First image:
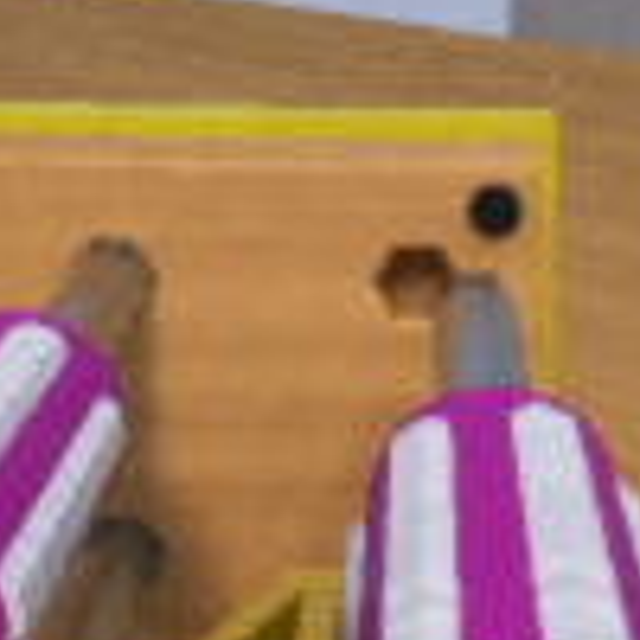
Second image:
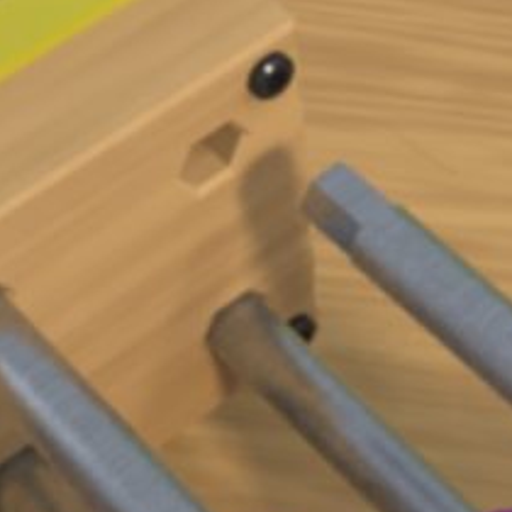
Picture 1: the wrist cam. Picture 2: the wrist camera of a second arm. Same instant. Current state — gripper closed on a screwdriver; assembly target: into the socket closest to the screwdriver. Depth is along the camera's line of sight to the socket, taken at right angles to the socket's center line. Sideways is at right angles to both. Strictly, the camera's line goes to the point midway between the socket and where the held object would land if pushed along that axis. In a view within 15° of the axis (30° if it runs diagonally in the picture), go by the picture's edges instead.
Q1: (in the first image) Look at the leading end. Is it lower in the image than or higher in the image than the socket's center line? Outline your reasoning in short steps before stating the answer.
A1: Leading end at [473, 304], socket at [416, 287]
Gap along the axis ≈ 14.2 mm
Pushed straight in, it lands at [471, 274]
Its miss has a component of 12.5 px toward the top of the picture
Scale that way ≈ 8.04 px/mm
Offset = 12.5 / 8.04 = 1.6 mm
Final answer: Higher
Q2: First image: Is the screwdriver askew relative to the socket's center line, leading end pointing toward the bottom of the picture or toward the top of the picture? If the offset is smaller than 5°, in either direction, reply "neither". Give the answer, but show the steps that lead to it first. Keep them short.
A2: Leading end at [473, 304]
50 mm back along its center line: [488, 450]
If it were straight, that would be at [480, 448]
The difference has a component of 2.1 px toward the bottom of the picture
At about 10.65 px/mm, that's 2.1 / 10.65 = 0.2 mm
Its rear end leans asin(0.2 / 50) = 0° that way
Final answer: neither
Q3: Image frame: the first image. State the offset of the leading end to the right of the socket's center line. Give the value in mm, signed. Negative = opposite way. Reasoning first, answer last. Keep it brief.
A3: Leading end at [473, 304], socket at [416, 287]
Gap along the axis ≈ 14.2 mm
Pushed straight in, it lands at [471, 274]
Its miss has a component of 55.2 px to the right
Scale that way ≈ 8.43 px/mm
Offset = 55.2 / 8.43 = 6.5 mm
Final answer: 6.5
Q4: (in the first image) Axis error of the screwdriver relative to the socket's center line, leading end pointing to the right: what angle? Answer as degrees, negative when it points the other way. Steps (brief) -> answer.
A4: Leading end at [473, 304]
50 mm back along its center line: [488, 450]
If it were straight, that would be at [480, 448]
The difference has a component of 7.4 px to the right
At about 11.57 px/mm, that's 7.4 / 11.57 = 0.6 mm
Its rear end leans asin(0.6 / 50) = 1° that way, so its leading end points to the left
Final answer: -1
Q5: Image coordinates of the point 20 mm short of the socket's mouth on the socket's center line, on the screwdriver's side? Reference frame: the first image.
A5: [413, 331]
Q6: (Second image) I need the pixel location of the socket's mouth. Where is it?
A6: [214, 159]
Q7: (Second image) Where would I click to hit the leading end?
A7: [325, 189]
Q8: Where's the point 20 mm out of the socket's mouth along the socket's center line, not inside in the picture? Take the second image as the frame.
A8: [315, 252]
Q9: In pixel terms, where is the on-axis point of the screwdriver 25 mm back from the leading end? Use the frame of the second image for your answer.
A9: [462, 309]
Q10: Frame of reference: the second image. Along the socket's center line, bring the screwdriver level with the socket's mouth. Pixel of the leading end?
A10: [254, 125]
